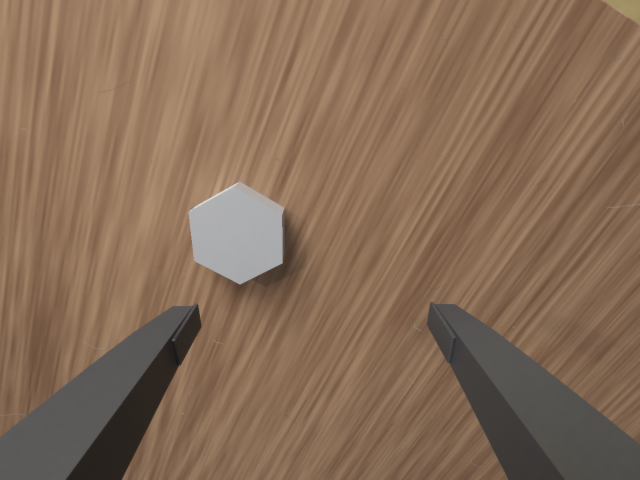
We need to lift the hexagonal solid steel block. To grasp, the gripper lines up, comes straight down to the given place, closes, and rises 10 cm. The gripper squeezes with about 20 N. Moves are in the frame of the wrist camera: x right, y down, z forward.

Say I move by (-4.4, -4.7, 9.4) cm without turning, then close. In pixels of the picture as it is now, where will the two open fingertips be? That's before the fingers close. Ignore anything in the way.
(188, 211) and (315, 211)

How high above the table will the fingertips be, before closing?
1.5 cm

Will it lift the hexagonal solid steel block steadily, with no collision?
No.

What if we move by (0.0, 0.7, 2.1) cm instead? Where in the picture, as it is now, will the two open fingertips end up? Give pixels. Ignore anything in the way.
(218, 319) and (412, 317)

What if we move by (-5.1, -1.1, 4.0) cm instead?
(130, 274) and (300, 273)

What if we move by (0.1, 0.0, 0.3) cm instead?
(205, 313) and (427, 311)

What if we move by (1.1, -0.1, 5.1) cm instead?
(256, 290) and (416, 288)

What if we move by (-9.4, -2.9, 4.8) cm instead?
(55, 238) and (219, 238)

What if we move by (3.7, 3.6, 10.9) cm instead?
(309, 328) and (427, 327)

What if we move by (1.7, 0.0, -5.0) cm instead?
(189, 369) and (580, 365)
